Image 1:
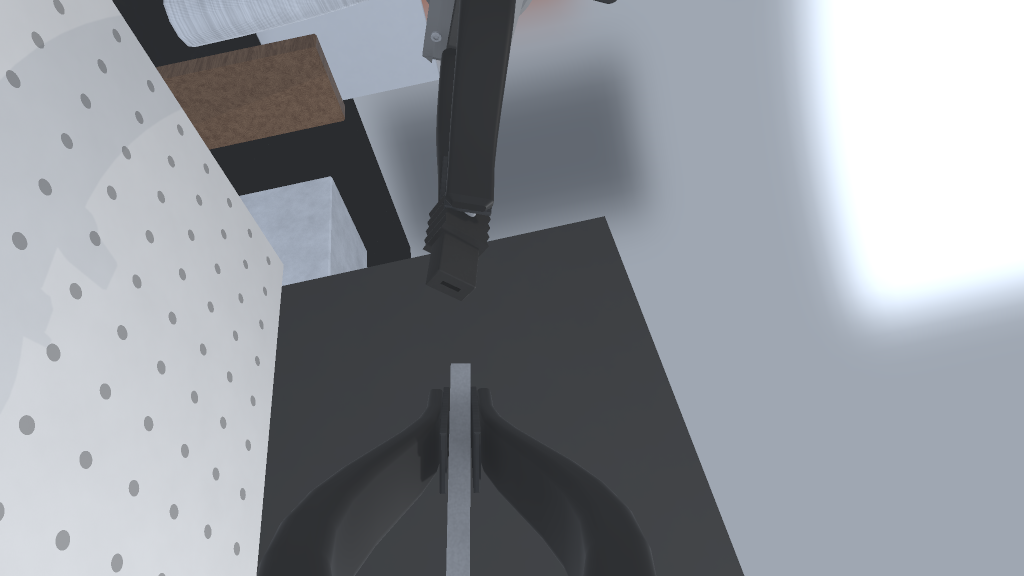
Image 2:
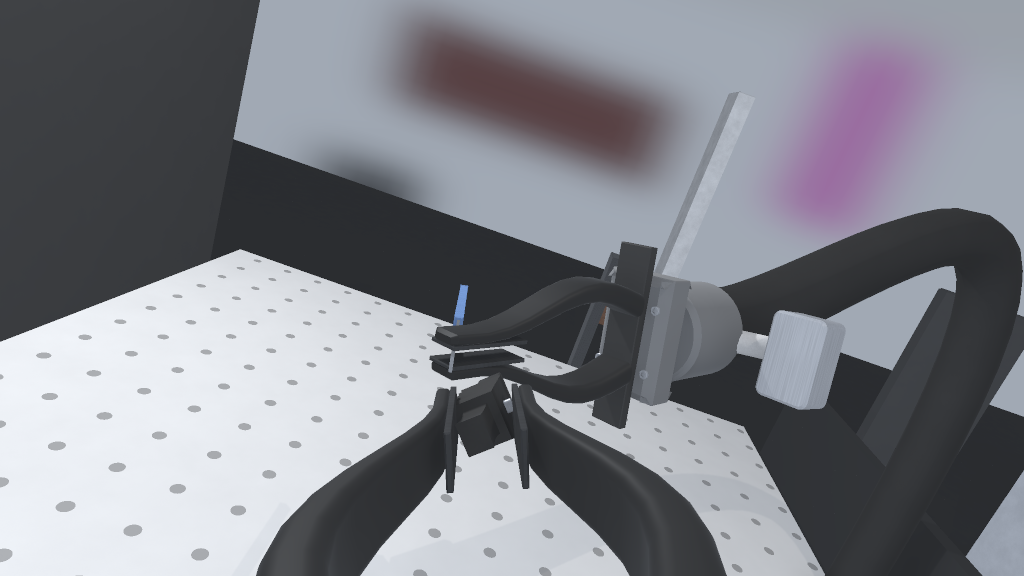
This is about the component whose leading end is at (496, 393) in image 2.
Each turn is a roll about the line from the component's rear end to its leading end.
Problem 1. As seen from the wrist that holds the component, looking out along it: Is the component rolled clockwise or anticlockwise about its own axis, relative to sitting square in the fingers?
Anticlockwise

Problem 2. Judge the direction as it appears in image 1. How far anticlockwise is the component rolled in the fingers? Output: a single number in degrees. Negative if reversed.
-21

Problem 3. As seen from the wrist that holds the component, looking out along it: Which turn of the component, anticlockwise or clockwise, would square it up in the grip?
Clockwise

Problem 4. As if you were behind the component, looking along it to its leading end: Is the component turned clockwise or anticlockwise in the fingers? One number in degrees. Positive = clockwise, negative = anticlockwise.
-21
